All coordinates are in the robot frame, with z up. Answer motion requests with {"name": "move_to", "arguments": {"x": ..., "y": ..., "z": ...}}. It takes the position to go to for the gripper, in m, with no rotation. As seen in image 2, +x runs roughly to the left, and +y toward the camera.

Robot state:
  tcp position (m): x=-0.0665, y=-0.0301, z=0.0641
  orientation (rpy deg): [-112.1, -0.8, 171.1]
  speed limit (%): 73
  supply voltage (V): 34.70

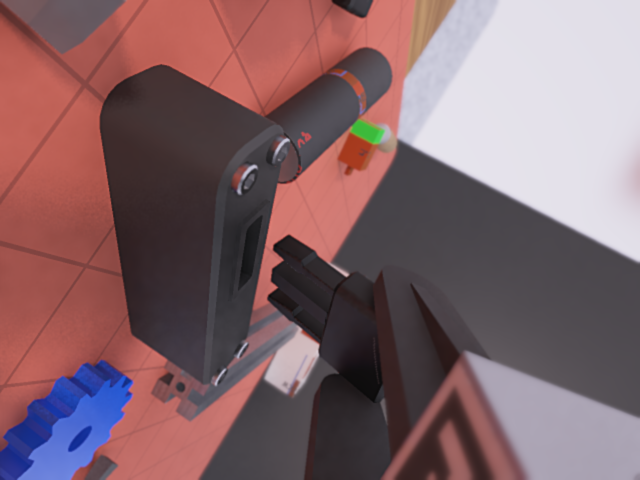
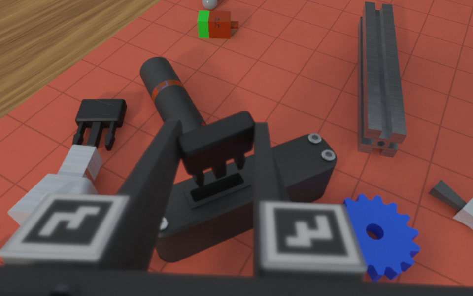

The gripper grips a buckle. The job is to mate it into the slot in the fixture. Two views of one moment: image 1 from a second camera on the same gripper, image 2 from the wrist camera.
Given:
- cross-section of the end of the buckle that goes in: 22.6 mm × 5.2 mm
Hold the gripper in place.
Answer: {"name": "move_to", "arguments": {"x": -0.0665, "y": -0.0301, "z": 0.0641}}

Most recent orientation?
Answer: [-112.1, -0.8, 171.1]

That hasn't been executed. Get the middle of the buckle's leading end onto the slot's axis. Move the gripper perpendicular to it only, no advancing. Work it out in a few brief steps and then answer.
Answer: Now at x=-0.0665, y=-0.0301, z=0.0641
Move by x=0.0010, y=0.0027, z=0.0000
x: -0.0665 + 0.0010 = -0.0655
y: -0.0301 + 0.0027 = -0.0274
z: 0.0641 + 0.0000 = 0.0641
Answer: {"name": "move_to", "arguments": {"x": -0.0655, "y": -0.0274, "z": 0.0641}}
